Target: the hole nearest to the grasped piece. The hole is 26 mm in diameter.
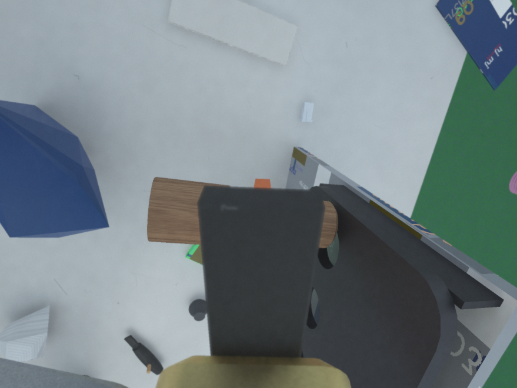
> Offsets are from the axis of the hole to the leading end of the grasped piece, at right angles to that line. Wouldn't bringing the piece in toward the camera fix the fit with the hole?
No
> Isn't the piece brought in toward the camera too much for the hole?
Yes
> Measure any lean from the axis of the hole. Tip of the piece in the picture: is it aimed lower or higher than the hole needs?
lower
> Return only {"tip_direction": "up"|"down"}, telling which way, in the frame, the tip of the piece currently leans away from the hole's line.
{"tip_direction": "down"}
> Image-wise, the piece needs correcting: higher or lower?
Lower
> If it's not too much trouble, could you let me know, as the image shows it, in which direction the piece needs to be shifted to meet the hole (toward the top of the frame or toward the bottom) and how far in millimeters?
Toward the bottom of the frame, 11.5 mm
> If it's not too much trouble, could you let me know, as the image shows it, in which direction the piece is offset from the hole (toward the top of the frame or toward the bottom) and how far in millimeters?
Toward the top of the frame, 11.5 mm
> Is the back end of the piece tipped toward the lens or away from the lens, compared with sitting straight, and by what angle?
Away from the lens, 2.2°
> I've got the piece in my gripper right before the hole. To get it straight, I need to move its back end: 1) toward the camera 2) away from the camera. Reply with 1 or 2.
1
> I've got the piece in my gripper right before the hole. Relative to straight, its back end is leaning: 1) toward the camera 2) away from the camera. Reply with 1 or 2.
2
